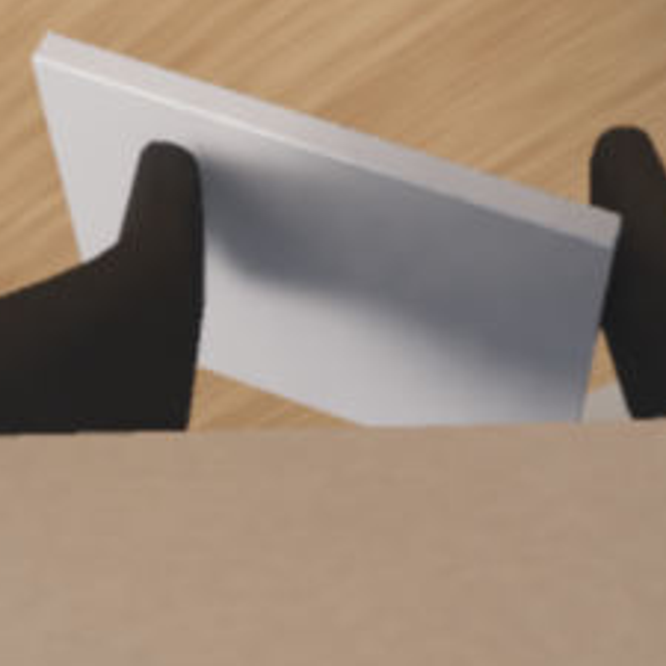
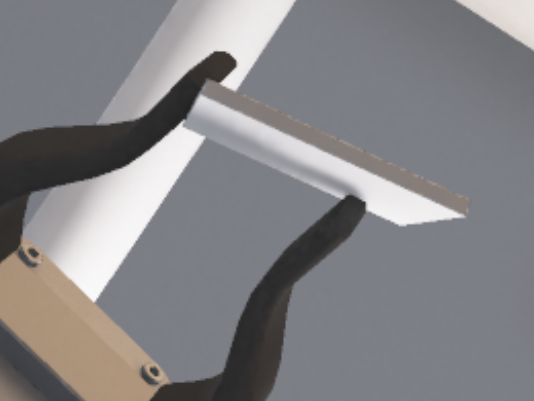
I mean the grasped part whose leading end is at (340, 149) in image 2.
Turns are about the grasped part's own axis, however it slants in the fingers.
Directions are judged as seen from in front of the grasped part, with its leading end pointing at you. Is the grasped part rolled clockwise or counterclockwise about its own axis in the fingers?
counterclockwise
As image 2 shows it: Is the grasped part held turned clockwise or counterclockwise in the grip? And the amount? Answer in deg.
counterclockwise, 22.6°
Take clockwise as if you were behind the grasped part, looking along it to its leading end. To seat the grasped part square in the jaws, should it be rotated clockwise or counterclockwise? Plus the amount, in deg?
counterclockwise, 22.6°
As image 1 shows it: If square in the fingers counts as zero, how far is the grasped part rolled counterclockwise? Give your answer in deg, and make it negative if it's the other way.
-22.6
